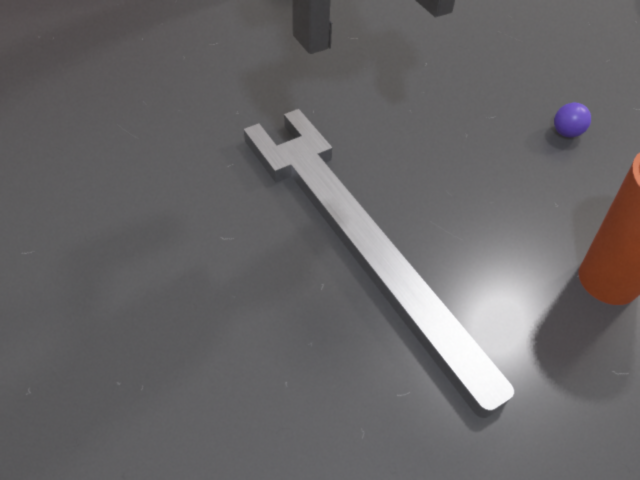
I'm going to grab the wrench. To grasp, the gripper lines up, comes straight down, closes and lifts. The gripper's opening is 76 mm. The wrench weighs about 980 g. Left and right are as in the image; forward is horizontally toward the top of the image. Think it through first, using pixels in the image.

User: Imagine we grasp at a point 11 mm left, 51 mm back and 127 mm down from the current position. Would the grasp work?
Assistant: Open fingertips: (301, 232) and (389, 197)
Their height above the table: 21 mm
Way in: clear.
Between the pads: nothing. They close 6 mm short of it.
Answer: No
